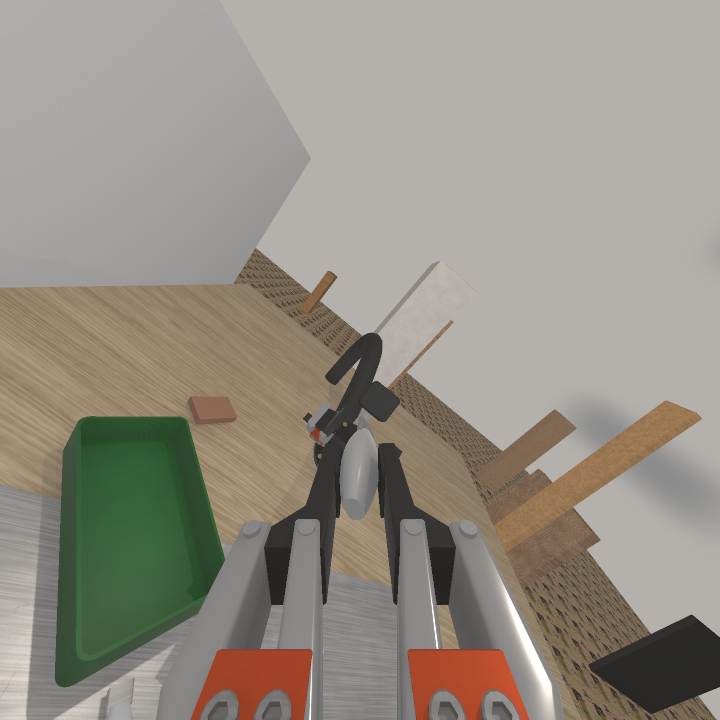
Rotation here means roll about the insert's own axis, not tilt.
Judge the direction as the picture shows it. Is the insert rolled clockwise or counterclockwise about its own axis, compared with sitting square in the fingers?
counterclockwise

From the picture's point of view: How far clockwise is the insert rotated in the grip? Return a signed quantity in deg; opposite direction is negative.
-28.1
